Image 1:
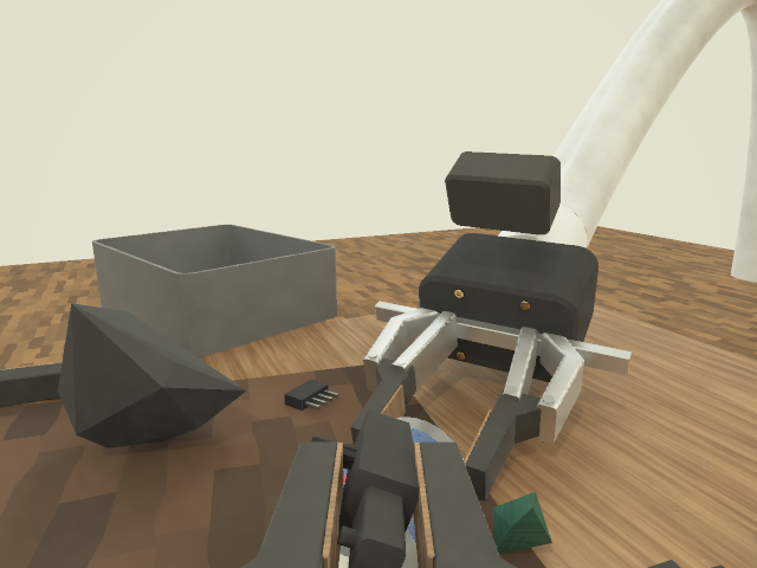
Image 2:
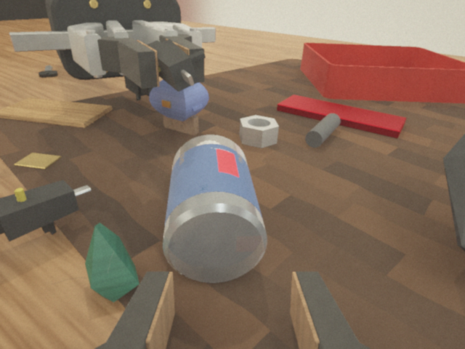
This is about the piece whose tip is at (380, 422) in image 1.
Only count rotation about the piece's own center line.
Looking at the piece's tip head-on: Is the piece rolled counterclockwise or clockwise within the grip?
counterclockwise
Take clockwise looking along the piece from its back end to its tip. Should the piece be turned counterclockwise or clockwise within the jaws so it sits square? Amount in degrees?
counterclockwise, 19 deg
